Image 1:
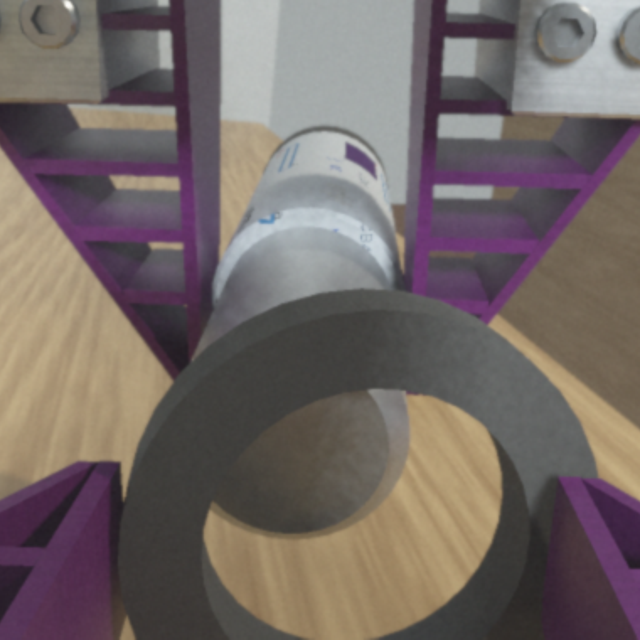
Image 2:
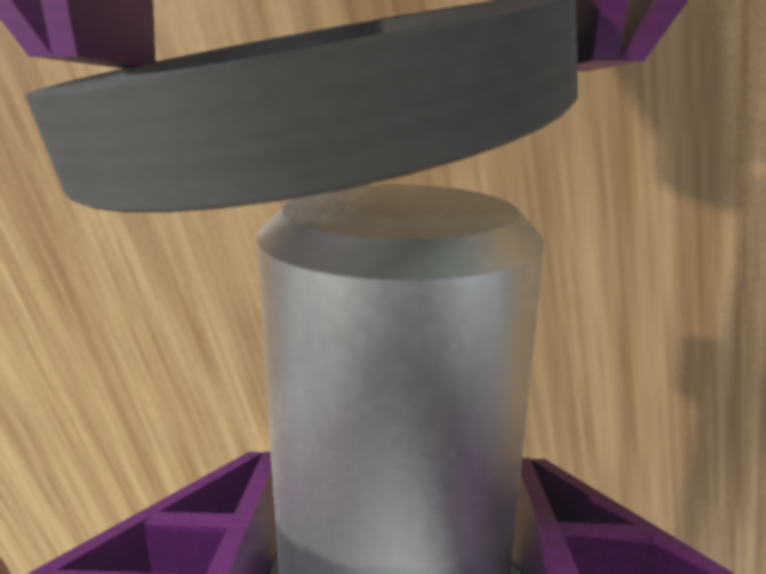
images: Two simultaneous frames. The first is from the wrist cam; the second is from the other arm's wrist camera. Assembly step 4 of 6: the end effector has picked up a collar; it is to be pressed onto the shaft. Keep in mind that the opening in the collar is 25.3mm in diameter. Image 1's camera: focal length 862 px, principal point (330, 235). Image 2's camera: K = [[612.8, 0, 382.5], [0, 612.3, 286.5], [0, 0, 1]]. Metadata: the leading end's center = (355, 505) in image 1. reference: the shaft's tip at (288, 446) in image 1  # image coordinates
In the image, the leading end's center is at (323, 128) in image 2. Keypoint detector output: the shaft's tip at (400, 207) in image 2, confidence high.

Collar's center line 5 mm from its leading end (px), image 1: (366, 537)
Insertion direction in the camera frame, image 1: [0.02, -0.27, 0.96]
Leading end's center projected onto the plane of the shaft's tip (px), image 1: (355, 469)
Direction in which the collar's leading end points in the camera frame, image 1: [-0.15, -0.19, 0.97]
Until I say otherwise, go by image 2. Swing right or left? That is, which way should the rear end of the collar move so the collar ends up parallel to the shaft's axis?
Right
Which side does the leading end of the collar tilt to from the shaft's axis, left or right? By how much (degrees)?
Right, 10°
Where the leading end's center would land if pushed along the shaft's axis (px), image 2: (325, 200)
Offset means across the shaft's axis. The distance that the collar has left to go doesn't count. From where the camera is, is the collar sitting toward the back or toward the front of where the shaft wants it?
back
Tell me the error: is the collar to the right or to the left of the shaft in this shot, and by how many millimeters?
To the left, 5.8 millimeters
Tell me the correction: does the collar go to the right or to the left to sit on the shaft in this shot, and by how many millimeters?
To the right, 5.8 millimeters
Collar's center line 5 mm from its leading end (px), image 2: (309, 59)
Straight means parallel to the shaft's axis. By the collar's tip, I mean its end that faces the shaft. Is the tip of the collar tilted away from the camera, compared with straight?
Yes
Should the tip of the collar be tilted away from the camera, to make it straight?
No
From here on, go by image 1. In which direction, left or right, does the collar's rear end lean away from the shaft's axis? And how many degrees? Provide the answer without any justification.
Right, 9°
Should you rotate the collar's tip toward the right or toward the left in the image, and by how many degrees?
Toward the right, 9°
